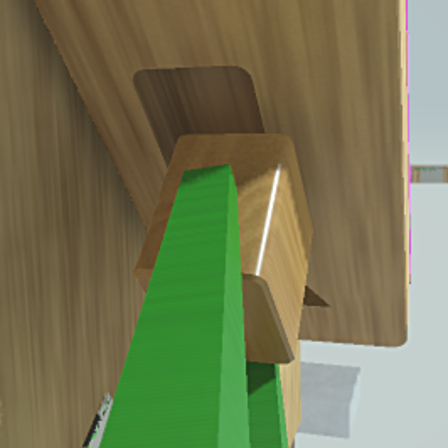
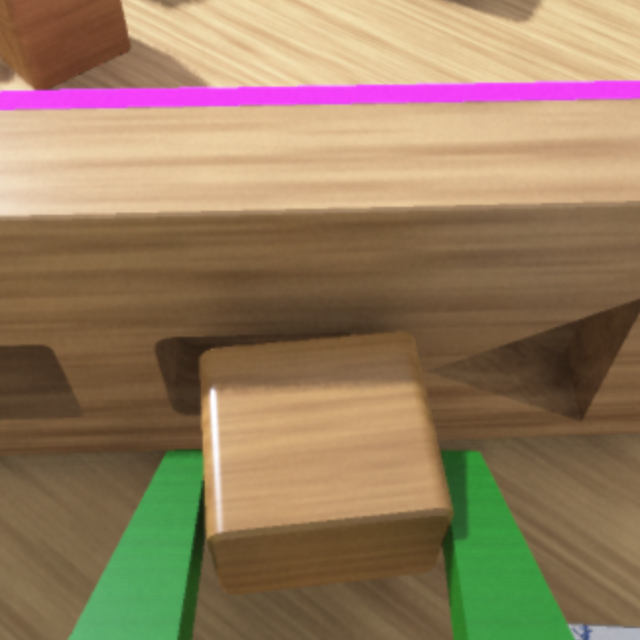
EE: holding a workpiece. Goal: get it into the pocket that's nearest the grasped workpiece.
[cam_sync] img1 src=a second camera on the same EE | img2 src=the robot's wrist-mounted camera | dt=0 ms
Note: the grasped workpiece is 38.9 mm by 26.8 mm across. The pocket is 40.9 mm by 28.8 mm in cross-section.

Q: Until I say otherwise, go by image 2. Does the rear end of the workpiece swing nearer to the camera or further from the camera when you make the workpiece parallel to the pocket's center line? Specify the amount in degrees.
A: 0°
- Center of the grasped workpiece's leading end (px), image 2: (308,379)

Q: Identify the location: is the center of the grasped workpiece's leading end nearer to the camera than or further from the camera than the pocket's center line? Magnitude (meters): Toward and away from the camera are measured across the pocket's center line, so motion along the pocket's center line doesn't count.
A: 0.0105 m nearer

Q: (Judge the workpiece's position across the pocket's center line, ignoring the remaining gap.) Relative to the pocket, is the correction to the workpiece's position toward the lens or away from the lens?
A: Away from the lens
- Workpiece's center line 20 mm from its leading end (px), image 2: (320,471)
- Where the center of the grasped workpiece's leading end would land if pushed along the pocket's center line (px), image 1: (256,163)
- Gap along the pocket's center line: 0.0079 m
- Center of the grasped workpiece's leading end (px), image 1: (250,186)
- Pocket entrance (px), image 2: (262,376)
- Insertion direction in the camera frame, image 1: [0.20, -0.74, 0.64]

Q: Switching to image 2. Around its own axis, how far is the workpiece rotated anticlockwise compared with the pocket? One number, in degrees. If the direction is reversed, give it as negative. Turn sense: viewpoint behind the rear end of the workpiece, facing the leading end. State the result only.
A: 0
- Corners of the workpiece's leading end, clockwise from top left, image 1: (179,134), (288,132), (311,232), (219,229)
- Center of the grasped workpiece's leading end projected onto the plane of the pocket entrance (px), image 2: (307,346)
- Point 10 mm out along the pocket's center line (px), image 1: (198,165)
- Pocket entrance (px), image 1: (208,136)

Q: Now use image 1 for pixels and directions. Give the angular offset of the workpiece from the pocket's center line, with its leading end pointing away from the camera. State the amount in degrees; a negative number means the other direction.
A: -4

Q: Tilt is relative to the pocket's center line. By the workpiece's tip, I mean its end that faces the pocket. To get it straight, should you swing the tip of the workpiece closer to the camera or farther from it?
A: farther
